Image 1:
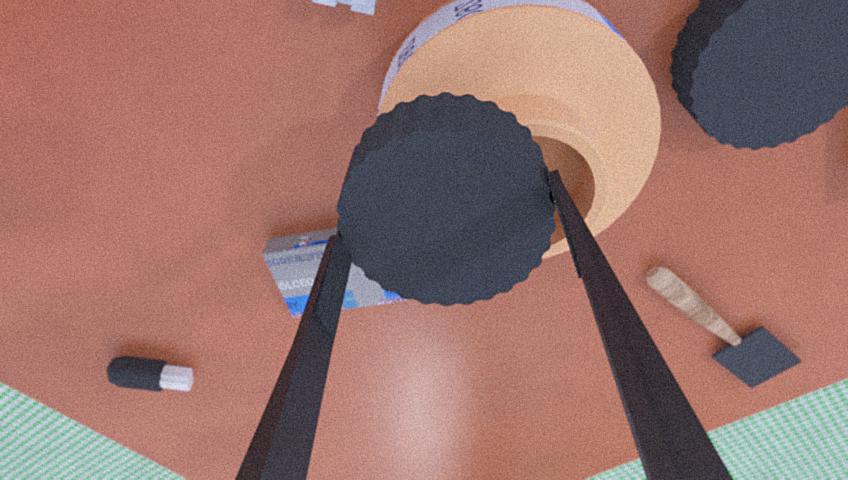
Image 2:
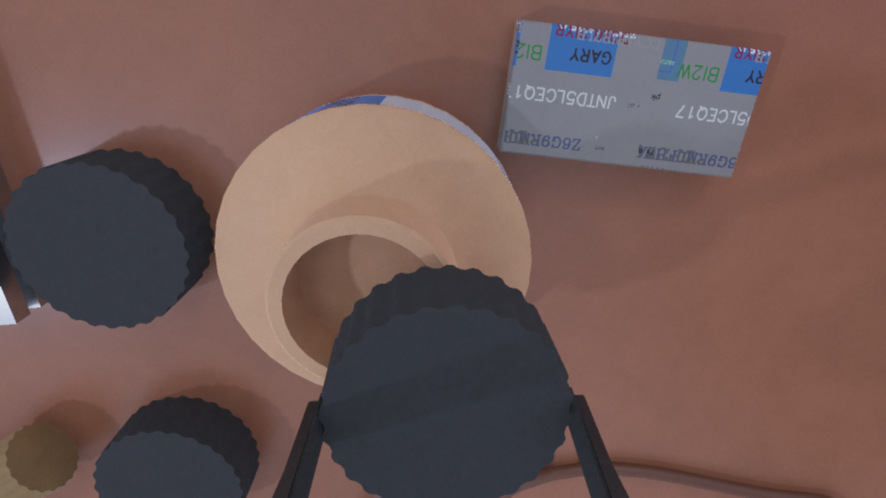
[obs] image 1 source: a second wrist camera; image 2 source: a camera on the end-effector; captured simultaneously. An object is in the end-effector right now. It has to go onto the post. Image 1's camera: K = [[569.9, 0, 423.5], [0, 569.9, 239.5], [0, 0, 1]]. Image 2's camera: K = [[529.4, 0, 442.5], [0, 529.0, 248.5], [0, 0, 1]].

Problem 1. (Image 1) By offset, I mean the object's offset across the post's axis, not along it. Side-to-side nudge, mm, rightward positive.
23.7 mm
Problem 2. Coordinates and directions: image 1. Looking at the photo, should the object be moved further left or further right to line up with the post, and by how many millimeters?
Further right, 23.7 mm
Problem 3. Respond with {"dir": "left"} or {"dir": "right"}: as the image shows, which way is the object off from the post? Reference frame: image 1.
{"dir": "left"}
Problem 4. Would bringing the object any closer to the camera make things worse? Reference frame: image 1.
Yes
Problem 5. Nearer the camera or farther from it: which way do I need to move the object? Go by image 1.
Farther from it.
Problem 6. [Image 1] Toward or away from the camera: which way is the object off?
Toward the camera
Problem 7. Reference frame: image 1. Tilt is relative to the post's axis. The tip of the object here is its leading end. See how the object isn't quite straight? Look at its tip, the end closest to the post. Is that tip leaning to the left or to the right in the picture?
Right
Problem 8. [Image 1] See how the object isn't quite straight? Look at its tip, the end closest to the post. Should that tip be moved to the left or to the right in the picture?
Left
